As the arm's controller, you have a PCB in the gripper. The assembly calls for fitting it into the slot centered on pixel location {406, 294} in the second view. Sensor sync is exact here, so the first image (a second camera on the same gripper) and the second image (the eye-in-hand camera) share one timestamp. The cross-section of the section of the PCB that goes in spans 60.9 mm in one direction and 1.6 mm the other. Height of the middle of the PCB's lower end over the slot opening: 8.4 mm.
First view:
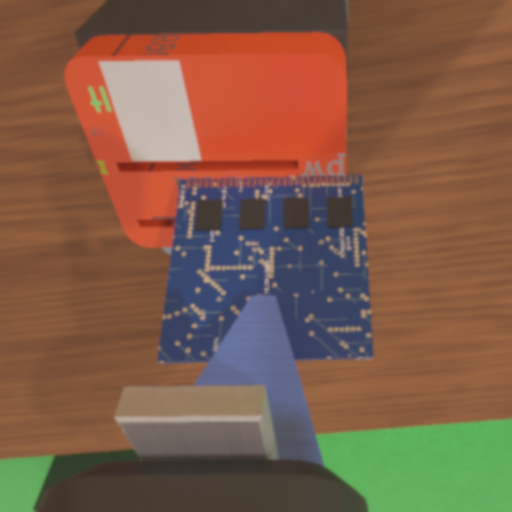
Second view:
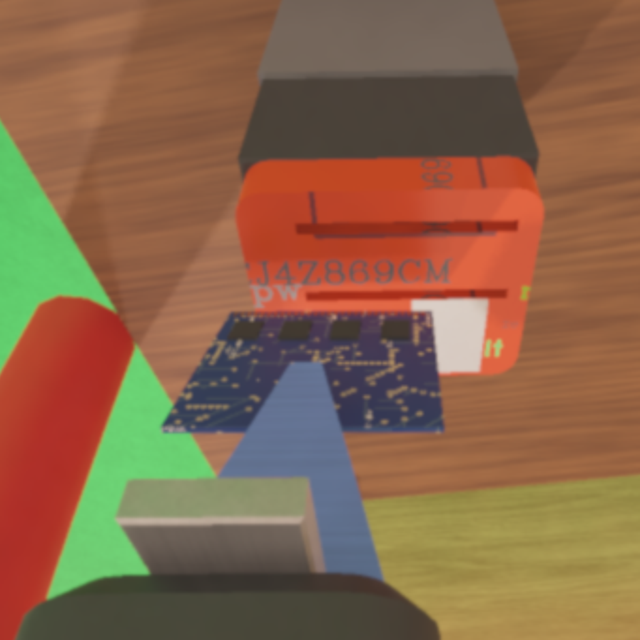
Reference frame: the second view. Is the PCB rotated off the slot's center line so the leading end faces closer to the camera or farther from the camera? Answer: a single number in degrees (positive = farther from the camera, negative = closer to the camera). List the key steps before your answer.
If it were straight, the PCB would be seen about 39° from end-on
It's seen about 23° from end-on
Its tail end leans 39 - 23 = 16° closer to the camera, so its leading end points farther from the camera
Final answer: 16
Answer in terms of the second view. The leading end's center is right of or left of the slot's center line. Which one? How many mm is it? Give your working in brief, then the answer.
Leading end at (331, 313), slot at (406, 294)
Gap along the axis ≈ 8.4 mm
Pushed straight in, it lands at (333, 295)
Its miss has a component of 73.4 px left
Scale that way ≈ 3.22 px/mm
Offset = 73.4 / 3.22 = 22.8 mm
Final answer: 22.8 mm left
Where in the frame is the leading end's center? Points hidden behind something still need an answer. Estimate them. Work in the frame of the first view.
(271, 178)
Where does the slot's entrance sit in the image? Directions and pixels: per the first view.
(207, 166)
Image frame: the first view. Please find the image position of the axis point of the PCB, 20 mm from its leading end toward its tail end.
(270, 226)
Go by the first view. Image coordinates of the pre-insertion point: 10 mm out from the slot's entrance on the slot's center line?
(203, 181)
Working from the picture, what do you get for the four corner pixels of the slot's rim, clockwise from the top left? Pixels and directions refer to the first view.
(115, 162), (298, 159), (298, 169), (119, 172)
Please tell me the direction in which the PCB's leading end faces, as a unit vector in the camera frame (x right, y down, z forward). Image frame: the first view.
[-0.02, -0.92, 0.40]
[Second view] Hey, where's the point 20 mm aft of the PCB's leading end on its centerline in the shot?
(324, 340)
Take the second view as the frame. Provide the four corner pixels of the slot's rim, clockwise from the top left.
(304, 291), (508, 288), (507, 298), (306, 301)
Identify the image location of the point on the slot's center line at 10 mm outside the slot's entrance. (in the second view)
(407, 315)
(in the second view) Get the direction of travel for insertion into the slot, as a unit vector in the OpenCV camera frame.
[-0.01, -0.76, 0.65]
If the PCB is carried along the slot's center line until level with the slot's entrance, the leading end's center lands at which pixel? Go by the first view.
(273, 165)
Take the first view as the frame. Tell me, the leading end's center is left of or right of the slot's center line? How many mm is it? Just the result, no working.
21.5 mm right
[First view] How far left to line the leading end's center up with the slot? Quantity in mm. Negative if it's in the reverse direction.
21.5
